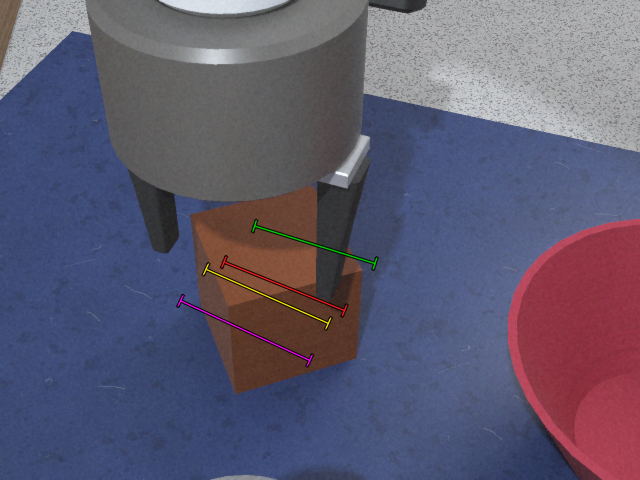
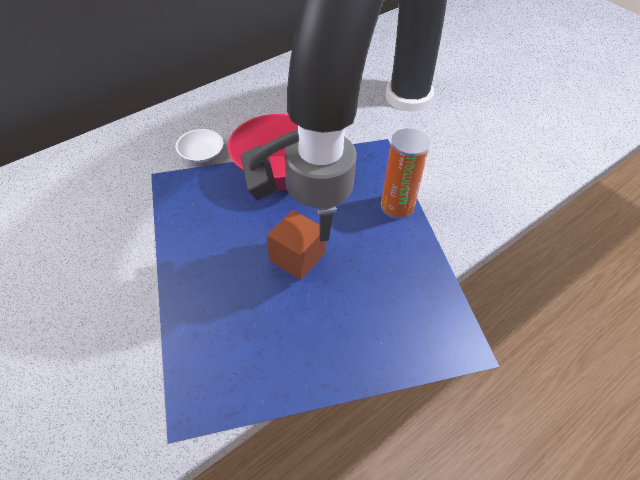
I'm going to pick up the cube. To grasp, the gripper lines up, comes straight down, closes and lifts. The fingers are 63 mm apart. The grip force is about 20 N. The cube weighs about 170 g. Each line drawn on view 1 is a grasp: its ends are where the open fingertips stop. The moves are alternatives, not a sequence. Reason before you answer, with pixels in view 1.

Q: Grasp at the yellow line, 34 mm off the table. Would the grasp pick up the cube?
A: Open fingertips: [206, 269] and [328, 323]
Way in: a finger hits the cube at [207, 225].
Answer: No

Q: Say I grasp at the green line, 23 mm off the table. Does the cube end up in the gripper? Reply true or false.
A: Open fingertips: [254, 226] and [374, 263]
Way in: clear.
The fingers overlap it by 35 mm from their tips.
They meet a corner or a slope.
That's too steep for friction to hold.
Answer: false
